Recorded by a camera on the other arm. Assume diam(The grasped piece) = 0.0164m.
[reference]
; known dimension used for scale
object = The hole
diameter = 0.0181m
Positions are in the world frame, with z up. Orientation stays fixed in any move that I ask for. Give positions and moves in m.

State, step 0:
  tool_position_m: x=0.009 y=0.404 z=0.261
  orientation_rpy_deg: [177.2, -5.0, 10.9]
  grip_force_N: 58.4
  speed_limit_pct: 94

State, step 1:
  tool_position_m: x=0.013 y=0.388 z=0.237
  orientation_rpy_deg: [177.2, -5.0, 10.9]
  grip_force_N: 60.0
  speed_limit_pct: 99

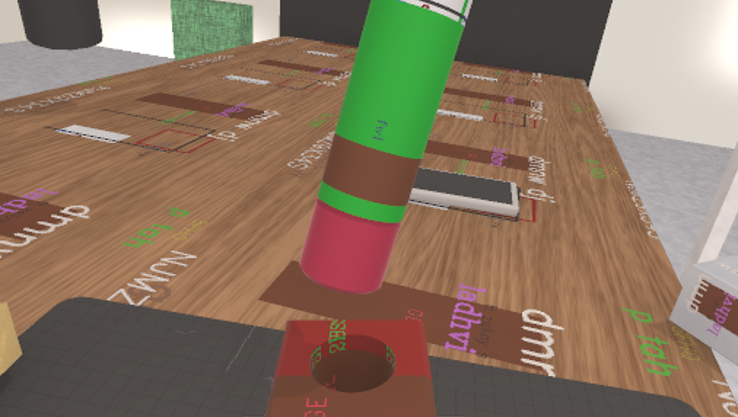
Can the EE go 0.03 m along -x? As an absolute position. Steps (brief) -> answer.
Now at x=0.013 y=0.388 z=0.237
Move by x=-0.030 y=0.000 z=0.000
x: 0.013 - 0.030 = -0.017
y: 0.388 + 0.000 = 0.388
z: 0.237 + 0.000 = 0.237
=> x=-0.017 y=0.388 z=0.237
